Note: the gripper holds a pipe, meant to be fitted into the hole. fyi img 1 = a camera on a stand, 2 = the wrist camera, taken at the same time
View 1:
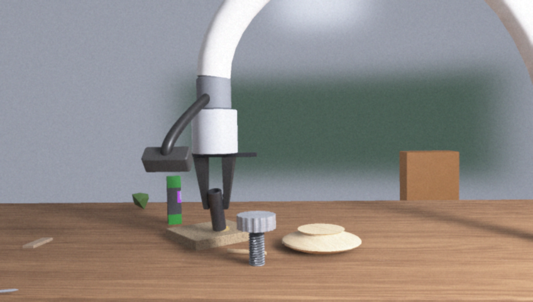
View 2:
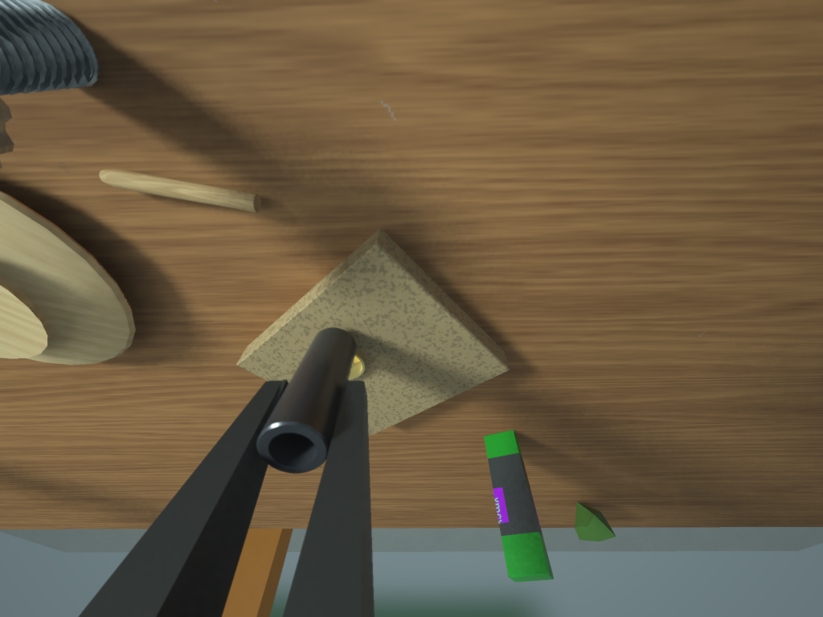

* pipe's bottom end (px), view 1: [219, 228]
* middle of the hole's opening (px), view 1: [221, 227]
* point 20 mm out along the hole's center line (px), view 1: [221, 214]
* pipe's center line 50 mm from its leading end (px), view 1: [215, 197]
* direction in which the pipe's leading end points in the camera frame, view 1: [0.09, 0.94, 0.32]
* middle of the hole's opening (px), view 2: [341, 365]
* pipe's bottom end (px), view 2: [334, 346]
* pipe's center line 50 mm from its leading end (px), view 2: [303, 424]
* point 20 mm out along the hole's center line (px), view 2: [333, 398]
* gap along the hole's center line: 3.1 mm
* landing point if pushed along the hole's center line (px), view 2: [336, 342]
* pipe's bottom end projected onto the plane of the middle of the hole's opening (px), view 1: [219, 230]
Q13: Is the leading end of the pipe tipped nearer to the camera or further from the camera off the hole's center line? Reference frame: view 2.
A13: further
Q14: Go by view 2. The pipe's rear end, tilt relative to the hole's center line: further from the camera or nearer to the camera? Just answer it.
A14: nearer
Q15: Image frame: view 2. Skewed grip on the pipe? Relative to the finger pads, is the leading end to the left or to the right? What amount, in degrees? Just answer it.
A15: left, 3 degrees
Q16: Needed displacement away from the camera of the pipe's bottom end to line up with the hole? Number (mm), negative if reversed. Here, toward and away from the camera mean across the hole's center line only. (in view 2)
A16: 16.4
